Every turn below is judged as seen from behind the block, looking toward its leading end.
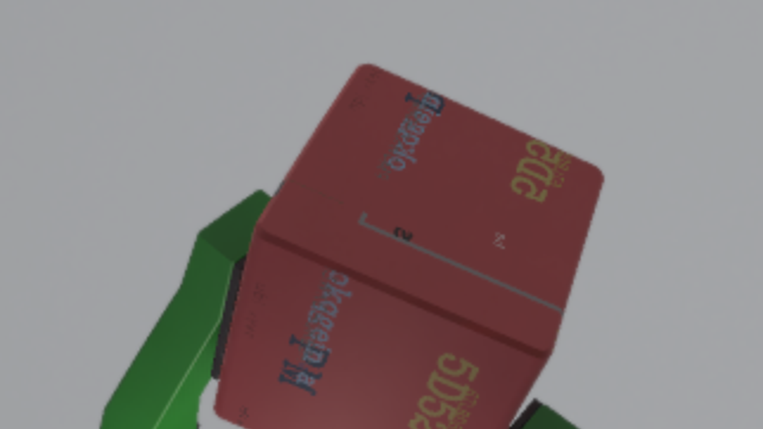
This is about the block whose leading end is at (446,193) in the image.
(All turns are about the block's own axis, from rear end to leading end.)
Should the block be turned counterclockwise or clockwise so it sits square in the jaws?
counterclockwise
